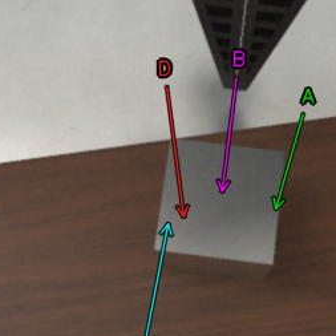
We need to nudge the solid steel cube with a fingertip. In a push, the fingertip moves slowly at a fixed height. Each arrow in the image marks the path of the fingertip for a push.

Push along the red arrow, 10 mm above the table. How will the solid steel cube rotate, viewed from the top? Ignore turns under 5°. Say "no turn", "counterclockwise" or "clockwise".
counterclockwise
